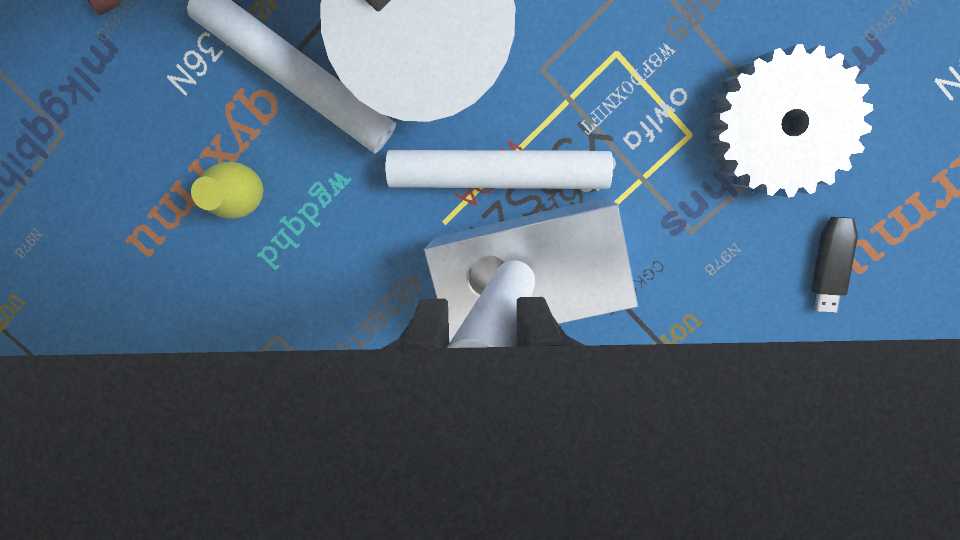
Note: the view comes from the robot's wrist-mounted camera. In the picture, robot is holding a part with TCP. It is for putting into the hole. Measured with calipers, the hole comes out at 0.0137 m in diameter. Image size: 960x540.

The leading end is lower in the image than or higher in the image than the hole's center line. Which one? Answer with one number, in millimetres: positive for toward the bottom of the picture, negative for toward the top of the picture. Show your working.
Leading end at (514, 280), hole at (488, 277)
Gap along the axis ≈ 6.3 mm
Pushed straight in, it lands at (514, 276)
Its miss has a component of 1.3 px toward the top of the picture
Scale that way ≈ 2.92 px/mm
Offset = 1.3 / 2.92 = 0.4 mm
Answer: -0.4

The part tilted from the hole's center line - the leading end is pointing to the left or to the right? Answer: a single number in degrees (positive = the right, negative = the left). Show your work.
Leading end at (514, 280)
50 mm back along its center line: (493, 327)
If it were straight, that would be at (513, 328)
The difference has a component of 20.4 px to the left
At about 4.24 px/mm, that's 20.4 / 4.24 = 4.8 mm
Its rear end leans asin(4.8 / 50) = 6° that way, so its leading end points to the right
Answer: 6

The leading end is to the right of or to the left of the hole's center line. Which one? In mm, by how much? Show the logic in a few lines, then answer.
Leading end at (514, 280), hole at (488, 277)
Gap along the axis ≈ 6.3 mm
Pushed straight in, it lands at (514, 276)
Its miss has a component of 25.9 px to the right
Scale that way ≈ 3.0 px/mm
Offset = 25.9 / 3.0 = 8.6 mm
Answer: 8.6 mm right

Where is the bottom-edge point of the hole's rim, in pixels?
(488, 297)

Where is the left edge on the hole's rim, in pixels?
(468, 277)

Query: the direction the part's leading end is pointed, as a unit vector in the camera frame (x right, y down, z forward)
[0.16, -0.20, 0.97]

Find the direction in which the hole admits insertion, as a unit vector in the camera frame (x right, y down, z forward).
[0.06, -0.20, 0.98]

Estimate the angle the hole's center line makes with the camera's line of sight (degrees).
13
